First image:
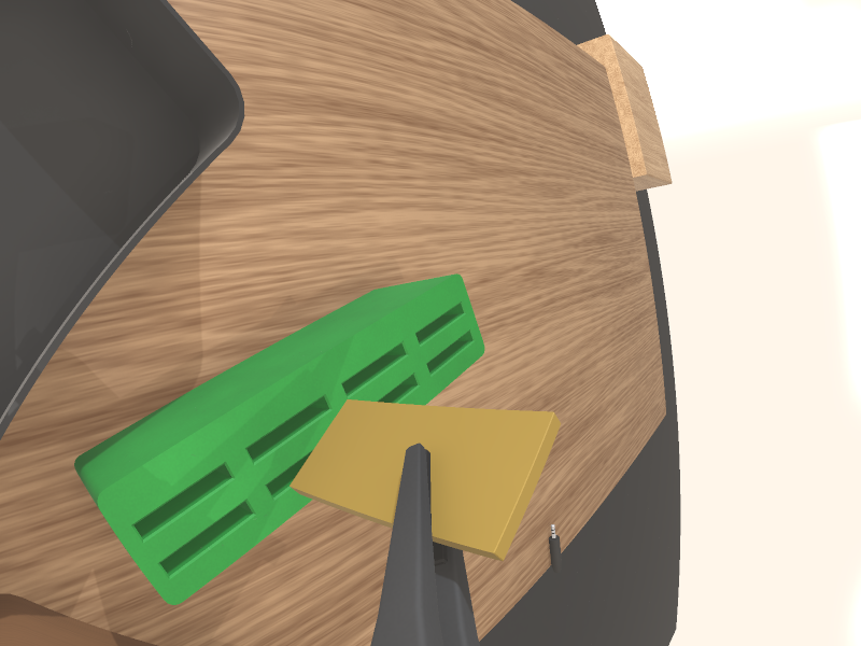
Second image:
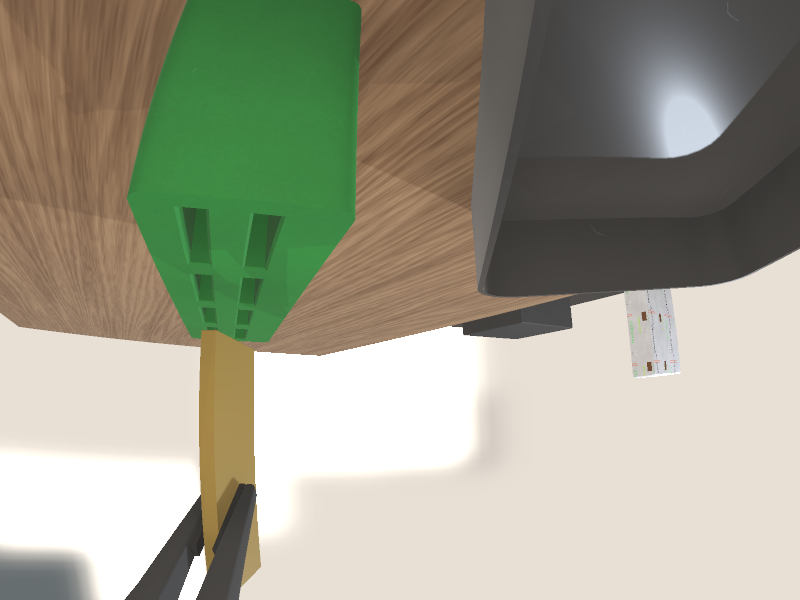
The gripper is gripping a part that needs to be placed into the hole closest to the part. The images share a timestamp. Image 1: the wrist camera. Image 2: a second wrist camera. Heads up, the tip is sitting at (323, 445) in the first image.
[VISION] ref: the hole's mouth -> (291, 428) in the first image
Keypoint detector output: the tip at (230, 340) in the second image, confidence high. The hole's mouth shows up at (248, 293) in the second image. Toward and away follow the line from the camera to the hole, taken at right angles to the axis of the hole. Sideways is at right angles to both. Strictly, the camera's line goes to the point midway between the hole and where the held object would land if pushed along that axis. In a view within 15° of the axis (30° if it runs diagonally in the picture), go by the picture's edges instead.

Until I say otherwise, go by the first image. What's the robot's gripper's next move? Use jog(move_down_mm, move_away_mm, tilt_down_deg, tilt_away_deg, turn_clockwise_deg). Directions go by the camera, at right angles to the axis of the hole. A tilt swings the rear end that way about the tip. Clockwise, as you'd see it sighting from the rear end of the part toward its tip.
jog(-3.7, -3.5, -1, 1, 21)
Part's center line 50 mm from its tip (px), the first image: (438, 469)
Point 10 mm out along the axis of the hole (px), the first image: (307, 431)
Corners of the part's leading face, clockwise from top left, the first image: (346, 399), (355, 407), (298, 493), (289, 486)
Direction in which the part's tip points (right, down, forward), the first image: [-0.73, 0.08, 0.67]
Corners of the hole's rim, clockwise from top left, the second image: (242, 278), (261, 279), (253, 305), (239, 304)
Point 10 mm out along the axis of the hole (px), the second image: (247, 324)
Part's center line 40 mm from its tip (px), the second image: (230, 470)
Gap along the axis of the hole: 15.2 mm
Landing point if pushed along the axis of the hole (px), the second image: (233, 292)
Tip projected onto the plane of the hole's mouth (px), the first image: (297, 440)
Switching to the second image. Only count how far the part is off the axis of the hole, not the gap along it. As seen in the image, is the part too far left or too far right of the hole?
Too far left
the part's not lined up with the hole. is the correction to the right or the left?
to the right
